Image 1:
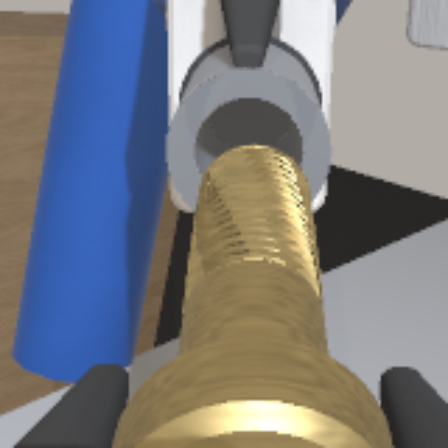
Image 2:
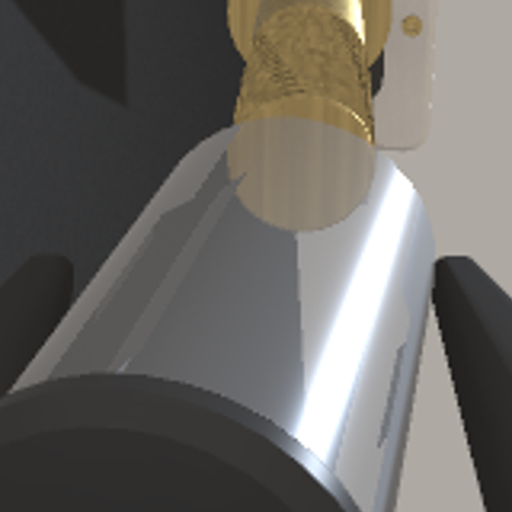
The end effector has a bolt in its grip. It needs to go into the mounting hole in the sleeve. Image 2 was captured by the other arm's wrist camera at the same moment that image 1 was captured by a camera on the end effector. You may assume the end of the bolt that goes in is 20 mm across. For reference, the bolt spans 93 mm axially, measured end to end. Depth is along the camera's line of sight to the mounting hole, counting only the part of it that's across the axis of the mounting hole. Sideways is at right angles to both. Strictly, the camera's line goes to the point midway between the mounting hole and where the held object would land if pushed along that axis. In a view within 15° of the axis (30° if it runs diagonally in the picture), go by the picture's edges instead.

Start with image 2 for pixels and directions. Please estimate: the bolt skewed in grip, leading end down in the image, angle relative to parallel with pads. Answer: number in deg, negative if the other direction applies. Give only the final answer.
0.5
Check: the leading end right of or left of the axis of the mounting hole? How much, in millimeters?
left, 3.3 mm
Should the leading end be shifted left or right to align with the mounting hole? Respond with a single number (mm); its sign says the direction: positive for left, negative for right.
-3.3
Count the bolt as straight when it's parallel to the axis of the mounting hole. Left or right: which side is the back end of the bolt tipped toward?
Left
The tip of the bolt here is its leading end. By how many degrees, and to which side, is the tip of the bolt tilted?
8.2° to the right
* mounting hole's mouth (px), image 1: (249, 151)
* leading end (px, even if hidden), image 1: (254, 195)
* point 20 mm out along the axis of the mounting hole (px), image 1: (248, 172)
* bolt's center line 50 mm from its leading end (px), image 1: (253, 334)
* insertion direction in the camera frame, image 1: [-0.04, -0.21, 0.98]
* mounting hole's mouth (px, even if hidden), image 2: (291, 254)
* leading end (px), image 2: (301, 165)
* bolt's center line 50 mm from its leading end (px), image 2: (307, 56)
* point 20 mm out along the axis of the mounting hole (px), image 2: (319, 188)
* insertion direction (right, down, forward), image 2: [-0.16, 0.27, -0.95]
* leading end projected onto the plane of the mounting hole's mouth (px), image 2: (264, 242)
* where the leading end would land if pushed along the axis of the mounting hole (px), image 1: (254, 166)
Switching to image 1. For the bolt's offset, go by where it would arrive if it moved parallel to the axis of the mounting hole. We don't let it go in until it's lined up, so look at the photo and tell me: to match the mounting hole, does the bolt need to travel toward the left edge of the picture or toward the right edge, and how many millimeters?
Toward the left edge, 1.0 mm
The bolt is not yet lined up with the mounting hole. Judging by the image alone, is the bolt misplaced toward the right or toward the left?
Toward the right
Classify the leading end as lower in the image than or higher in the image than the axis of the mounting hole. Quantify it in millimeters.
lower, 3.1 mm
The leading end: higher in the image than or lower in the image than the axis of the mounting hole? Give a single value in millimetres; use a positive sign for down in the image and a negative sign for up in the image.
3.1
